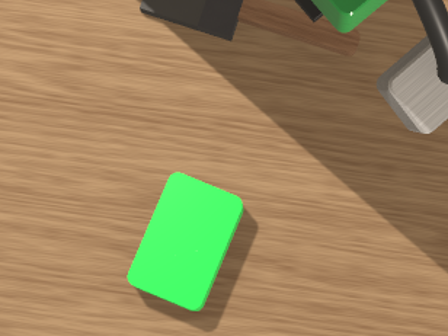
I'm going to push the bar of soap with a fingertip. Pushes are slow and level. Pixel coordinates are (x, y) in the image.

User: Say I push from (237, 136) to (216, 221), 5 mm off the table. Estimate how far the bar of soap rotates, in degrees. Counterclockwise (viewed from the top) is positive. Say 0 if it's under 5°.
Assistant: -14

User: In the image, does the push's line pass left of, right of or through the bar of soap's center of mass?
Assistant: Right of it

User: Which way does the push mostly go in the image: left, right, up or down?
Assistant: down
